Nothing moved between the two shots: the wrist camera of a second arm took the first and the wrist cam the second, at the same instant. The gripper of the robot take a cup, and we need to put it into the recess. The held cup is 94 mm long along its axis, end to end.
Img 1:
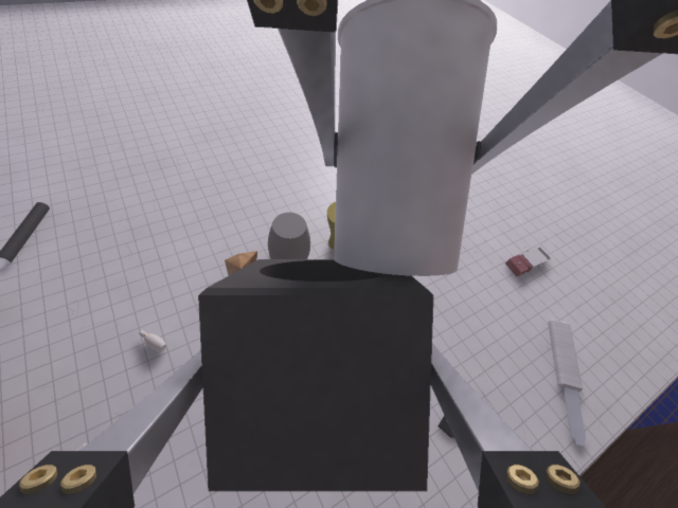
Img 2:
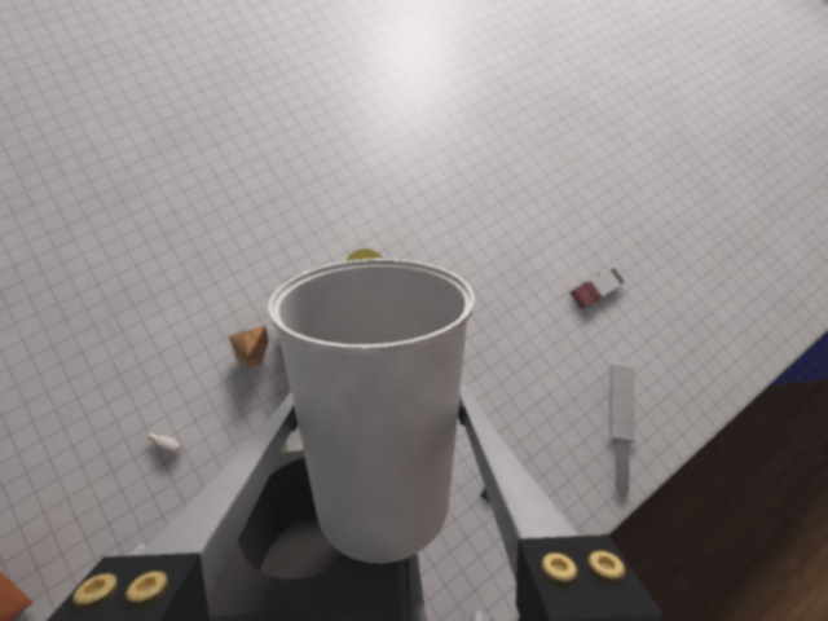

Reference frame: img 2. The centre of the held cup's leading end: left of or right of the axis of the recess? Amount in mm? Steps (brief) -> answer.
Tip at x=383, y=497, recess at x=312, y=505
Gap along the axis ≈ 3.2 mm
Pushed straight in, it lands at x=384, y=502
Its miss has a component of 71.8 px right
Scale that way ≈ 2.45 px/mm
Offset = 71.8 / 2.45 = 29.3 mm
Answer: right, 29.3 mm
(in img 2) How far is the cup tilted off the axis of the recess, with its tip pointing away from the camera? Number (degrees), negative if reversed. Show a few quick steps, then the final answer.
If it were straight, the cup would be seen about 41° from end-on
It's seen about 38° from end-on
Its back end leans 41 - 38 = 3° towards the camera, so its tip points away from the camera
Answer: 3
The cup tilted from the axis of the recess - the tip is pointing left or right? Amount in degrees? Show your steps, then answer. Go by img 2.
Tip at x=383, y=497
50 mm back along its center line: x=379, y=403
If it were straight, that would be at x=371, y=400
The difference has a component of 6.5 px right
At about 2.77 px/mm, that's 6.5 / 2.77 = 2.3 mm
Its back end leans asin(2.3 / 50) = 3° that way, so its tip points left
Answer: left, 3°
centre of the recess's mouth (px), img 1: x=326, y=268
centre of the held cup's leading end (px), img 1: x=394, y=262
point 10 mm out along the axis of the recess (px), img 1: x=326, y=246
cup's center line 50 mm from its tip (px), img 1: x=404, y=147
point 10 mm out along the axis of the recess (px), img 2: x=308, y=488
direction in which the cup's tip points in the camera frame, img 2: [0.00, 0.89, 0.46]
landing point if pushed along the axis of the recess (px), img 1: x=393, y=269
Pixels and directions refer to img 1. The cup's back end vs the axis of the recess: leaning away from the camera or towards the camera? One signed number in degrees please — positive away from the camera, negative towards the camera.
-2
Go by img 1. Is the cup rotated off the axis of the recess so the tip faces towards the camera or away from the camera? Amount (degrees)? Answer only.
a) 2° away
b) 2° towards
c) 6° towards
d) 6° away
a
